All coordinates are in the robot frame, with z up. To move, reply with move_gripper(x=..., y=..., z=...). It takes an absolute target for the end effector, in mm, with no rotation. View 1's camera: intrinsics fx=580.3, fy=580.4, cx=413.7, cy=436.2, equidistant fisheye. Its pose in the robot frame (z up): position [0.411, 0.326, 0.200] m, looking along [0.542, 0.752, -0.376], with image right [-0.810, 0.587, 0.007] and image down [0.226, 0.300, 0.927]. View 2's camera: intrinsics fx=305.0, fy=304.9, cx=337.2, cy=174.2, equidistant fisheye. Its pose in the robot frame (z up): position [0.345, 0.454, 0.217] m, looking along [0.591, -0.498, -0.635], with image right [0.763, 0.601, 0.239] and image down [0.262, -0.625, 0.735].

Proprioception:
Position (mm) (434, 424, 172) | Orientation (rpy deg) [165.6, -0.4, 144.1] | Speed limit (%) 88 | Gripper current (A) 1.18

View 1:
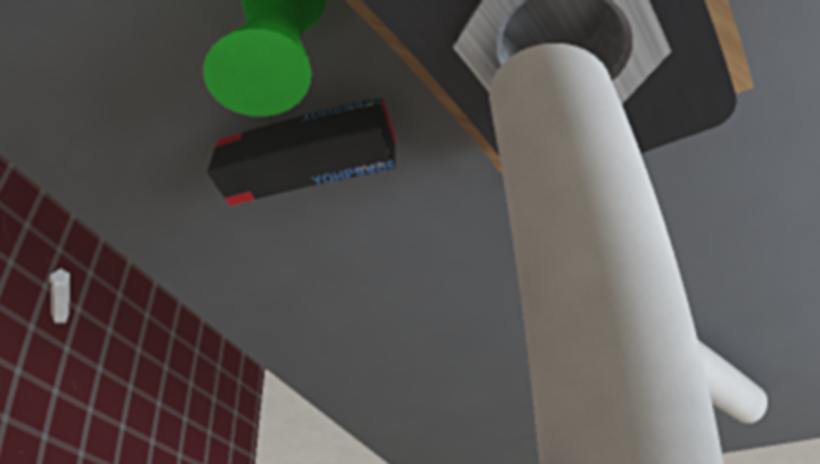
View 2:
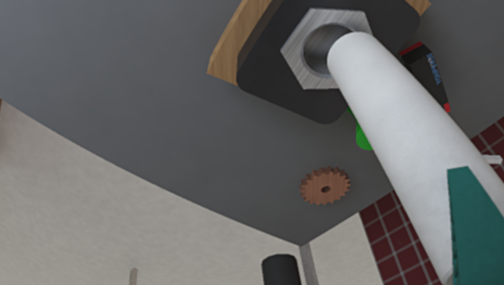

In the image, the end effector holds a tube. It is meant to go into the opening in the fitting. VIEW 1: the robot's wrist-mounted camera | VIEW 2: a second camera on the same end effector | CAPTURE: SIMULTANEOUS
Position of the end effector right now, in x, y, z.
(434, 424, 172)
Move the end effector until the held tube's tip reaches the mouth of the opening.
move_gripper(x=424, y=418, z=162)
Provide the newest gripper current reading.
1.18 A
